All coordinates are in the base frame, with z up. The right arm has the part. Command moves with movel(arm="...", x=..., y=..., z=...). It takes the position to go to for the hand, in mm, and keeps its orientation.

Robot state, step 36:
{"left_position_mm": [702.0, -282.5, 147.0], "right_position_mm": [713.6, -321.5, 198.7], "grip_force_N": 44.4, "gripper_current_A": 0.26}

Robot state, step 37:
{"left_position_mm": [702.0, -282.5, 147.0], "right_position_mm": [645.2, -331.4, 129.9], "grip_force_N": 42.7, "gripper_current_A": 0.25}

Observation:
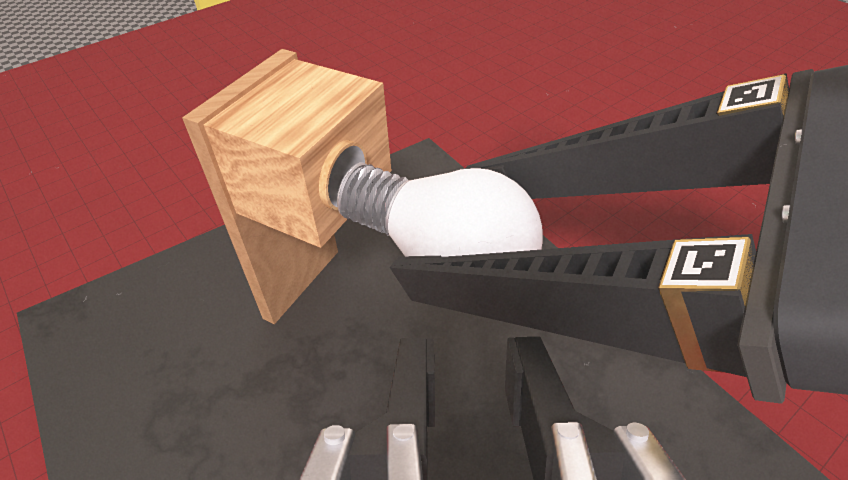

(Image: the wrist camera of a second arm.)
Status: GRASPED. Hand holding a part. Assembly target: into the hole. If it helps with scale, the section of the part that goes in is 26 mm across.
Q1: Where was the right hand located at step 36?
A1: [713.6, -321.5, 198.7]
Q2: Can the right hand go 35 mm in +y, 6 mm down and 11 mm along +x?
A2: movel(arm="right", x=656.2, y=-296.4, z=123.9)
